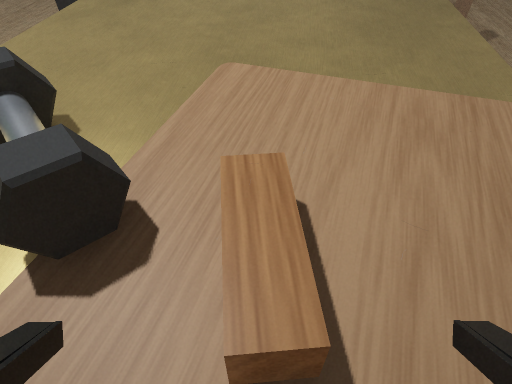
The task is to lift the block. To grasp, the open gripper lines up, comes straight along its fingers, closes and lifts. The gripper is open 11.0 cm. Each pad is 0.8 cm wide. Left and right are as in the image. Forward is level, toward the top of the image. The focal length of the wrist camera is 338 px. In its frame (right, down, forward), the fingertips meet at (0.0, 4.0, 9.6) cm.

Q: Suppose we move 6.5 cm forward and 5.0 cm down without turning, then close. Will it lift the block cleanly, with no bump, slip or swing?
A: Yes

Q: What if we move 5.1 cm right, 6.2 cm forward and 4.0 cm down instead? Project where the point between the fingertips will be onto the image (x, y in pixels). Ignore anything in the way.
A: (359, 241)

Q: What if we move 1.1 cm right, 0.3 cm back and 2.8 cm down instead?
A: (290, 376)

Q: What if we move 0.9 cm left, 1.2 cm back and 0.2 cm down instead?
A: (221, 383)

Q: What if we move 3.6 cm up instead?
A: (257, 259)

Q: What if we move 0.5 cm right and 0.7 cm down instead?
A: (275, 342)

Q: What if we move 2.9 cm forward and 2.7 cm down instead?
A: (257, 289)

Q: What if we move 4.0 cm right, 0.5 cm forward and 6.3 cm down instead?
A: (351, 383)
